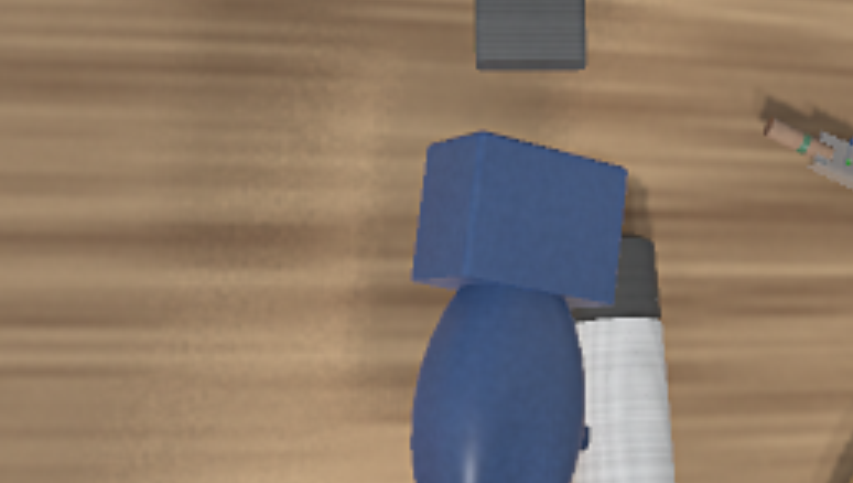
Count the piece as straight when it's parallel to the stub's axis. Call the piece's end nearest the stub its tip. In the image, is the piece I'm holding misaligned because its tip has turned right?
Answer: Yes

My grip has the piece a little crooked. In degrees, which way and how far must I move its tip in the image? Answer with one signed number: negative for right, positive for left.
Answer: 7°

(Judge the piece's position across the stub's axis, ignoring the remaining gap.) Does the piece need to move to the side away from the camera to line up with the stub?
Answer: No

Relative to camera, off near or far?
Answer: Far

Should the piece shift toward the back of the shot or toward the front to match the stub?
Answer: Toward the front
